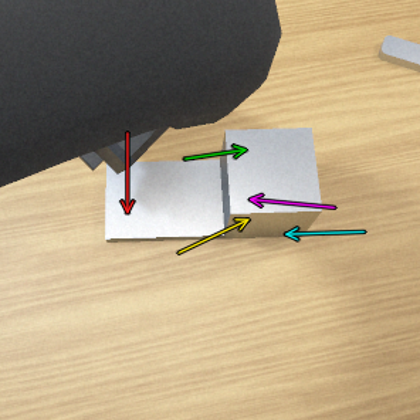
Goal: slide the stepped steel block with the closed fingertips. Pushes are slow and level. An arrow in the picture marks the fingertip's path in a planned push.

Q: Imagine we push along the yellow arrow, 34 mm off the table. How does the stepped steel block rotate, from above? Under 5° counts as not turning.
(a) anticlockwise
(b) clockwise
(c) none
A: a
